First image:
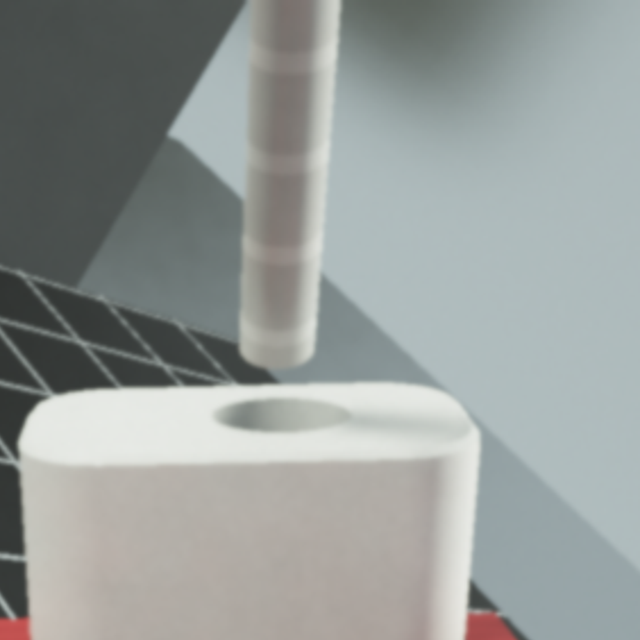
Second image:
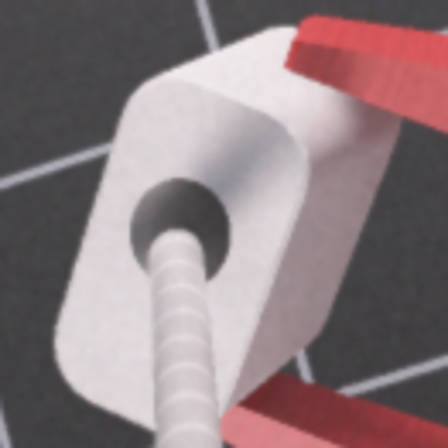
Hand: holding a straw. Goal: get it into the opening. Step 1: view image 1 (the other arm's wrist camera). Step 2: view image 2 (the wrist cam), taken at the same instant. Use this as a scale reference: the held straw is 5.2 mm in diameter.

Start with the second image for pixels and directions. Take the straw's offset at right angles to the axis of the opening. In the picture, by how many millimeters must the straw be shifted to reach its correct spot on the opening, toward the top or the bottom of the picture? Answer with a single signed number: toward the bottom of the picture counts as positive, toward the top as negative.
-1.6 mm

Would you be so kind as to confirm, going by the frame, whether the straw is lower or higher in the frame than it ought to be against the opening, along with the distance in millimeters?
Lower, 1.6 mm

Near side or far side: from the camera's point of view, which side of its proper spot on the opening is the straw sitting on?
Near side

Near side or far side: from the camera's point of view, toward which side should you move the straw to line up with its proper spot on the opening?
Far side

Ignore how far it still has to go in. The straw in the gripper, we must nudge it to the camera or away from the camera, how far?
Away from the camera, 0.7 mm.

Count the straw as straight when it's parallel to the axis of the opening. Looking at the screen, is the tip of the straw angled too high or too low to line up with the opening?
Too high

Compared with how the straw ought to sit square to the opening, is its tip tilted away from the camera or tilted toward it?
Away from the camera

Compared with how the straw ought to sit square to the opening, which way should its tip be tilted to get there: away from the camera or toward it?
Toward it
